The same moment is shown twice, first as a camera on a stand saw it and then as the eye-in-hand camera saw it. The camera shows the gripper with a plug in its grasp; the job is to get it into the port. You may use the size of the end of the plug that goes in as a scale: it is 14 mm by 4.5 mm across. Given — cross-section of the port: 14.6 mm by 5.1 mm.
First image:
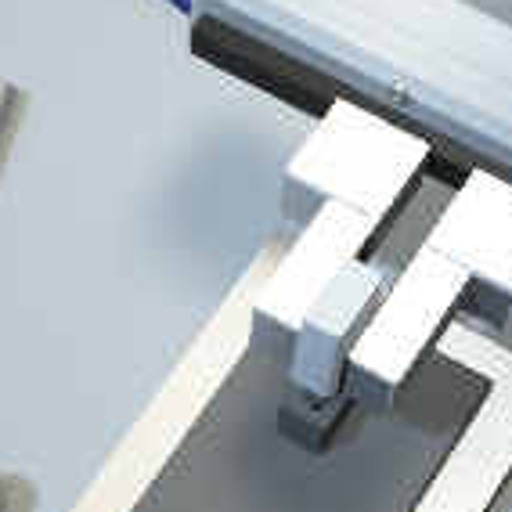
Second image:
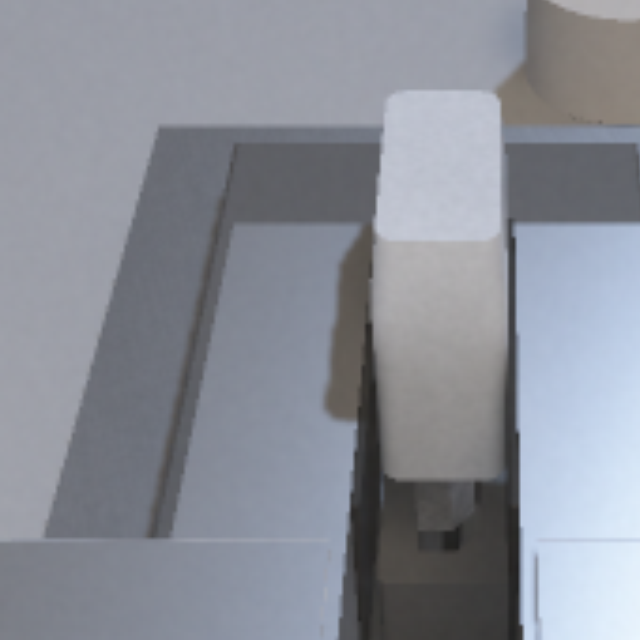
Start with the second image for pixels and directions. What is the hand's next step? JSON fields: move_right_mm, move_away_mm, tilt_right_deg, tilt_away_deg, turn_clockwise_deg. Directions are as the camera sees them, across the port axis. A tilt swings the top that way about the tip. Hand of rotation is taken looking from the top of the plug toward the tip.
{"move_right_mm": 0.2, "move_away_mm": 0.0, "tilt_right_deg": 0, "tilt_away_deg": 0, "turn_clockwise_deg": 0}
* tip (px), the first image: (328, 377)
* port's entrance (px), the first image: (326, 381)
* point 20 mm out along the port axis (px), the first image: (335, 332)
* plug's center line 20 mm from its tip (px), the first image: (337, 327)
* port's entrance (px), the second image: (450, 482)
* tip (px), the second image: (447, 467)
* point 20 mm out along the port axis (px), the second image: (447, 306)
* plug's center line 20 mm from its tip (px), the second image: (443, 287)
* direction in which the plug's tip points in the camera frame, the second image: [0.00, 0.81, 0.59]
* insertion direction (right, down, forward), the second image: [0.00, 0.81, 0.59]
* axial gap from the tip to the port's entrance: 1.9 mm
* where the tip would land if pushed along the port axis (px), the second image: (448, 483)
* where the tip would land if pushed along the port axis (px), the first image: (327, 381)
